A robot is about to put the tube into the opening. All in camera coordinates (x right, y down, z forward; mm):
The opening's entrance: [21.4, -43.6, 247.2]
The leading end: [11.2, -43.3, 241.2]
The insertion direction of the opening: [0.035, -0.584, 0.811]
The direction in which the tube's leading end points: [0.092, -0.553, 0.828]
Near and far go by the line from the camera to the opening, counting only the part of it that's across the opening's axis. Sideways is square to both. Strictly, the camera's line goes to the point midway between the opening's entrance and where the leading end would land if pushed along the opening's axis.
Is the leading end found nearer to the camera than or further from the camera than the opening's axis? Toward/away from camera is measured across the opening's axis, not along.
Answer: Nearer
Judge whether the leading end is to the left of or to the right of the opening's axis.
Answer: Left
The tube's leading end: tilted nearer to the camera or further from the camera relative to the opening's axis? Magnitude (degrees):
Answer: Further, 2 deg
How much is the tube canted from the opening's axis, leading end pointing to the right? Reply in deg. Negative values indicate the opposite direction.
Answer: 3
